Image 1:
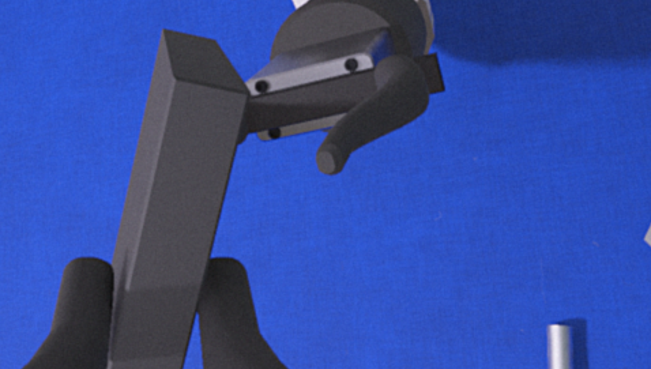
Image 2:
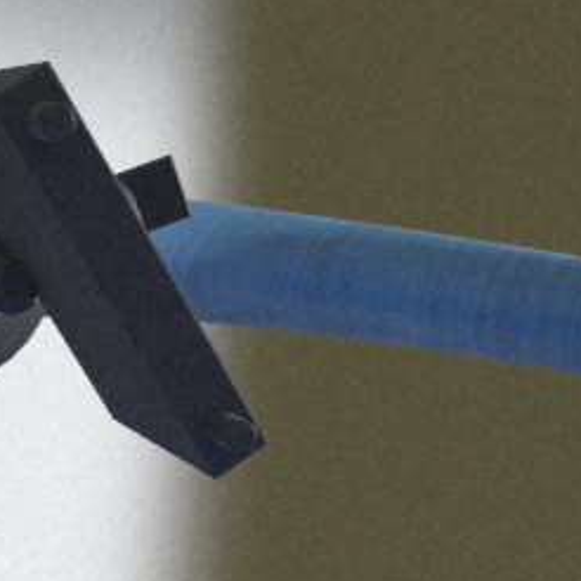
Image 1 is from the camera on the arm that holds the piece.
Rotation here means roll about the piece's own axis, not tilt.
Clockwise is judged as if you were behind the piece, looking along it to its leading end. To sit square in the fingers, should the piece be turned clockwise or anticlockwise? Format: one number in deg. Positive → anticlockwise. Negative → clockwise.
12
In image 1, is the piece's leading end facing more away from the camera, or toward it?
away
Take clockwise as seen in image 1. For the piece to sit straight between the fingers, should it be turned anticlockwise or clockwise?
anticlockwise
